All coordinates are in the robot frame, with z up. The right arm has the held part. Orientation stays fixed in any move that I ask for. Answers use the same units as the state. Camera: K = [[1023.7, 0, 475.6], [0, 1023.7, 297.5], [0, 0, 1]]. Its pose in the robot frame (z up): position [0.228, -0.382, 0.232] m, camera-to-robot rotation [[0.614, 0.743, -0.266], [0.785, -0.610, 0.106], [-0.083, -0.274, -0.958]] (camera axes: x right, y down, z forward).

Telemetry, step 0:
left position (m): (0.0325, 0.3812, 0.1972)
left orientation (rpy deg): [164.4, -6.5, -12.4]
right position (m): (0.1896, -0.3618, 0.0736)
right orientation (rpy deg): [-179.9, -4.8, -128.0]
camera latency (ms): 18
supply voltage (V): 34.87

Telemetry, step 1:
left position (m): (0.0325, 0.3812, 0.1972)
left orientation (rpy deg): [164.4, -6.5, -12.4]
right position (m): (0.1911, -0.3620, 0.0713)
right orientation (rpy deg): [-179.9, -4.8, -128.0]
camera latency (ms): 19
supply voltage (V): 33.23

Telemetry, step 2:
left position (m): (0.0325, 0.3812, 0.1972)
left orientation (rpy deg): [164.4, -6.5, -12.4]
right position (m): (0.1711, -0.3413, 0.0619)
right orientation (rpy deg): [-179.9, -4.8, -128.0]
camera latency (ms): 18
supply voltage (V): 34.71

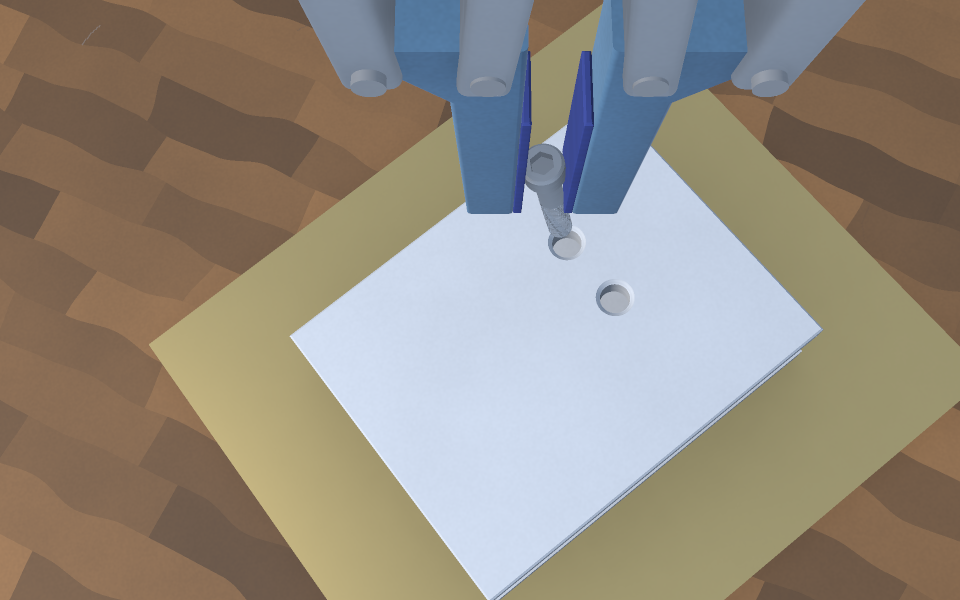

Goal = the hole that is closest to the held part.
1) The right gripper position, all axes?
(0.1711, -0.3413, 0.0619)
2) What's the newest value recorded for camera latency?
18 ms
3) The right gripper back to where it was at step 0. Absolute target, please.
(0.1896, -0.3618, 0.0736)
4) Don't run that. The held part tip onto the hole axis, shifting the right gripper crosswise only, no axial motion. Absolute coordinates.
(0.1725, -0.3407, 0.0619)
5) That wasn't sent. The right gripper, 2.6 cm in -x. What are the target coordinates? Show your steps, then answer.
Now at (0.1711, -0.3413, 0.0619)
Move by (-0.0260, 0.0000, 0.0000)
x: 0.1711 - 0.0260 = 0.1451
y: -0.3413 + 0.0000 = -0.3413
z: 0.0619 + 0.0000 = 0.0619
=> (0.1451, -0.3413, 0.0619)
